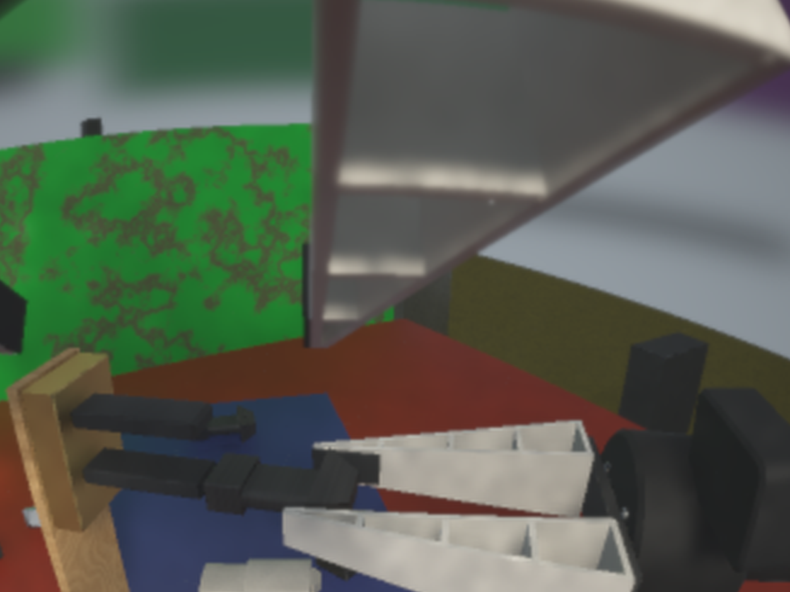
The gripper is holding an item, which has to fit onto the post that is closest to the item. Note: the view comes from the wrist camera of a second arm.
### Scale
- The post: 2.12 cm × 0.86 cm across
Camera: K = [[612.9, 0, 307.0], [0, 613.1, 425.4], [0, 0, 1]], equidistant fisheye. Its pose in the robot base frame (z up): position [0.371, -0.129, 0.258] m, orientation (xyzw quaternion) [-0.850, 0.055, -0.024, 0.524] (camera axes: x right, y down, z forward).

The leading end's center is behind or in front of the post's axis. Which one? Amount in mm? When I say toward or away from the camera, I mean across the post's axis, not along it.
Can't tell exactly from this view: somewhere between 11 mm in front and 2 mm behind. I'd look again from closer, or from another side.
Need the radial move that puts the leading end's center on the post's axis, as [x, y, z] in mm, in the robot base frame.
[0.0, 0.0, 0.0]
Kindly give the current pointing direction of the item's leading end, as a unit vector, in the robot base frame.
[-0.94, 0.34, 0.00]
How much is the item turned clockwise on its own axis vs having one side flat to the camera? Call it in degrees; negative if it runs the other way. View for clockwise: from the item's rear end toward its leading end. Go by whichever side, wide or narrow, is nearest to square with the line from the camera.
-34
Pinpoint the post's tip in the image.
(211, 480)
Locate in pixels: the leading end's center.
(216, 480)
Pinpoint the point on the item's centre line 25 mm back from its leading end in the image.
(272, 487)
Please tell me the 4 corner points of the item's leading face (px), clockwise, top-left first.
(225, 451), (228, 478), (206, 511), (203, 483)
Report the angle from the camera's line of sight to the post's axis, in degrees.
69
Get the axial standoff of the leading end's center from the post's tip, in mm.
2
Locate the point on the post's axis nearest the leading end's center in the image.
(216, 480)
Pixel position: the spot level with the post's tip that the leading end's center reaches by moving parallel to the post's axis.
(211, 480)
